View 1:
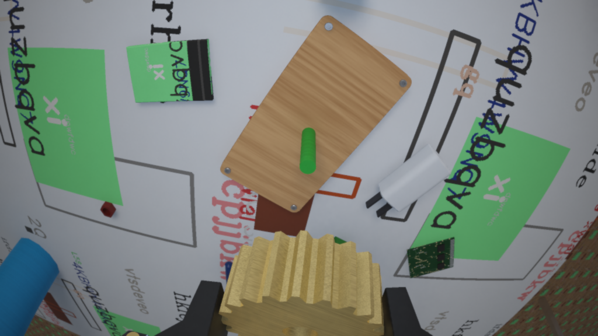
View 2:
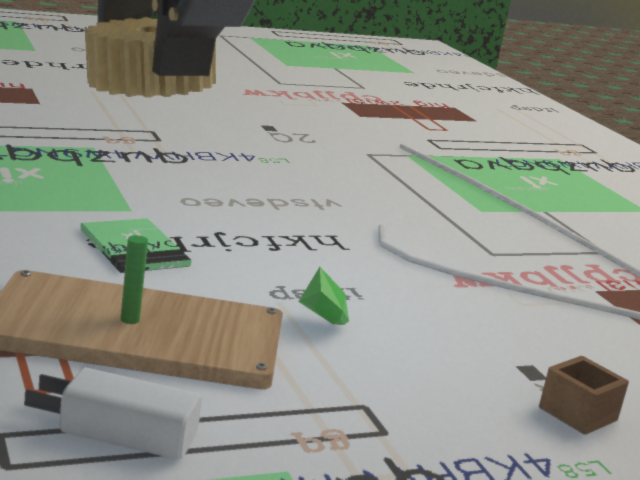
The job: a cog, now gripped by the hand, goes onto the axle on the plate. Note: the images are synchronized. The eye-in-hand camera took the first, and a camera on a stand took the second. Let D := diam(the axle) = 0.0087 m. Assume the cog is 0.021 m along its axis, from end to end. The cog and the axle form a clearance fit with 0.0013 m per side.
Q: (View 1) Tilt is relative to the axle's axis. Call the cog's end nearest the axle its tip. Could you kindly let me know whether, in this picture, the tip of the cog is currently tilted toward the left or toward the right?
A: The tip is tilted toward the right.
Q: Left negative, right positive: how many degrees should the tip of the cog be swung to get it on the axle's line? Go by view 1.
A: -4°
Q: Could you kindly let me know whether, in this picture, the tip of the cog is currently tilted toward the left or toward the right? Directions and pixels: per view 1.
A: The tip is tilted toward the right.
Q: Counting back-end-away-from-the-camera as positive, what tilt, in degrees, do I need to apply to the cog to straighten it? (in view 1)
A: -6 degrees
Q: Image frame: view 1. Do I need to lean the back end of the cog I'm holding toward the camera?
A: Yes.
